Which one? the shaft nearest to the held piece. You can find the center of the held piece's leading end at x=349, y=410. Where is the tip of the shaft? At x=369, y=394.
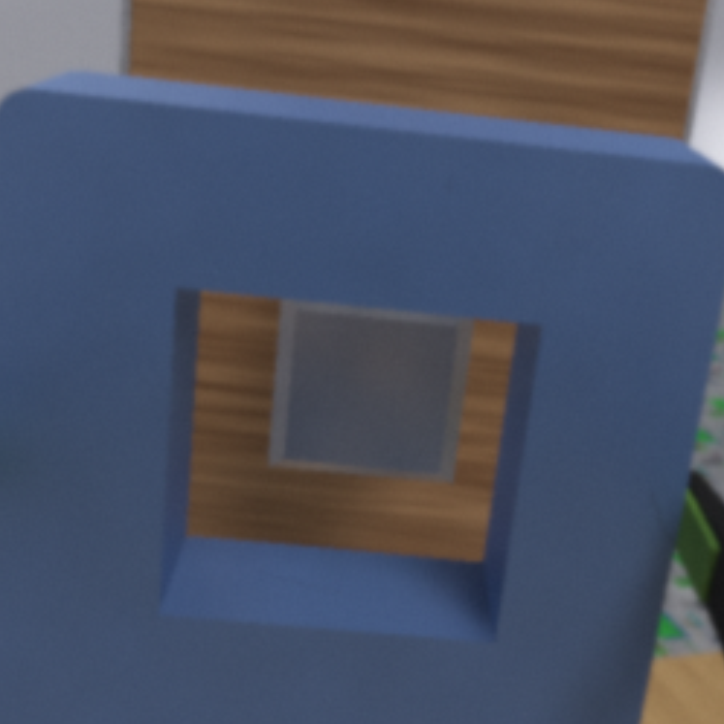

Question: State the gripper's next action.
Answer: It's lined up and straight, so slide it straight on.

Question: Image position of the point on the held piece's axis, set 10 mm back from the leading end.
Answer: x=346, y=444

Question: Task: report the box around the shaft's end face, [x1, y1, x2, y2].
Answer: [283, 309, 458, 474]

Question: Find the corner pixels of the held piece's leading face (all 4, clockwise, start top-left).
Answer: x=46, y=66, x=702, y=141, x=601, y=696, x=36, y=650

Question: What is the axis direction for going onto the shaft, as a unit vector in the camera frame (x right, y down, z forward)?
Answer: [-0.03, -0.32, 0.95]

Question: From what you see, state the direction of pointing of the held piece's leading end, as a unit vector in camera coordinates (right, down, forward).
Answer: [-0.03, -0.31, 0.95]

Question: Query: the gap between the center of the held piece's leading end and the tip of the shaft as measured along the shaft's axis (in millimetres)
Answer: 8.9

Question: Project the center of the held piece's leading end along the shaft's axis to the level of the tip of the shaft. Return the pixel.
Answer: x=352, y=384

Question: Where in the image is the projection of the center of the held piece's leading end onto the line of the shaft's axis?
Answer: x=367, y=421
